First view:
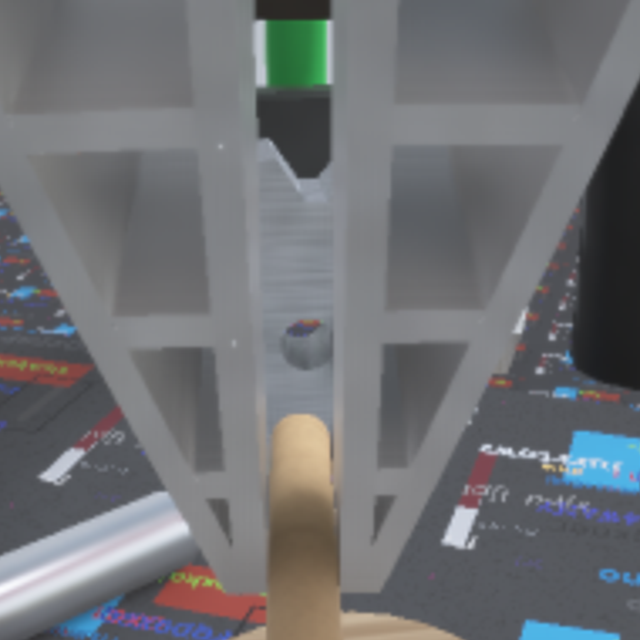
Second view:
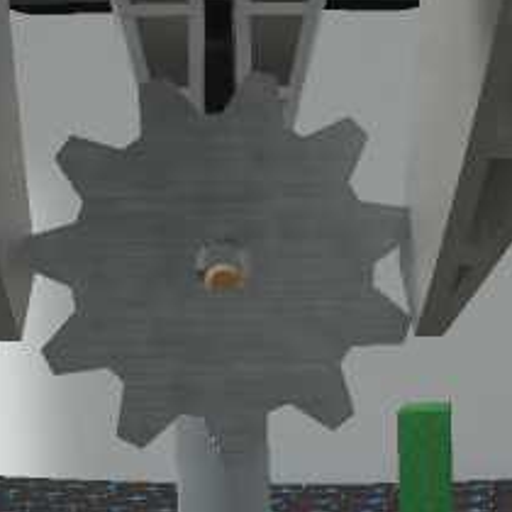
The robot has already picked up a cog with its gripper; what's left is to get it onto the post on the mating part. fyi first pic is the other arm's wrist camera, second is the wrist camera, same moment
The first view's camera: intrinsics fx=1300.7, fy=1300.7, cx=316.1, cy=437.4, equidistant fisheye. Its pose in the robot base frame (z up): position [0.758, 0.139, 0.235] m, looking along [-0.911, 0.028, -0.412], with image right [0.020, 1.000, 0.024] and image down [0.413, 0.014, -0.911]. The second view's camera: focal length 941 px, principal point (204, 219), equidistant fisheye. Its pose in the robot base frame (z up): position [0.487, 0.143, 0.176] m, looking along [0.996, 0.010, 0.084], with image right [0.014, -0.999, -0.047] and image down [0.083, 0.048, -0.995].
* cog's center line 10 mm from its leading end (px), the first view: (300, 317)
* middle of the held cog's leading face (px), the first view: (307, 345)
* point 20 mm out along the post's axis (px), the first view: (298, 366)
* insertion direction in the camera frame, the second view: [0.01, 0.09, 1.00]
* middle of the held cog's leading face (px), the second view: (215, 269)
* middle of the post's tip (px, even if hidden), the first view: (300, 436)
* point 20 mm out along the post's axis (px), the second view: (224, 280)
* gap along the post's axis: 23.6 mm
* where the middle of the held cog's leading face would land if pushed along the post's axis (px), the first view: (310, 423)
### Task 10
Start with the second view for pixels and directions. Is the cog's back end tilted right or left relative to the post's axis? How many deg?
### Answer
right, 5°
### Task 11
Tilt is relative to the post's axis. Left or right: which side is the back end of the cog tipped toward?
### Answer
Right
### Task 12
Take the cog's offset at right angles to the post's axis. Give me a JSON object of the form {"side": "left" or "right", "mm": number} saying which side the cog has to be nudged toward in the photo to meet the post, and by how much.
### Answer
{"side": "right", "mm": 1.1}
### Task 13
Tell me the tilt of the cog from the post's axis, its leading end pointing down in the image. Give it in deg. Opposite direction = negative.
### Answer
0
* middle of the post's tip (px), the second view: (223, 283)
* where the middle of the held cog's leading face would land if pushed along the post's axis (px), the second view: (216, 274)
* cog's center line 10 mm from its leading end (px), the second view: (222, 265)
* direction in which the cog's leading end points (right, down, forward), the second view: [-0.07, 0.09, 0.99]
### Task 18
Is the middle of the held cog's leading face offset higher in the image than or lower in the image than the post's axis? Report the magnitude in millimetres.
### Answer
higher, 1.4 mm
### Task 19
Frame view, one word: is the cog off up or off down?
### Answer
up
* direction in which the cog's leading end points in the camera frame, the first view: [0.10, 0.42, -0.90]
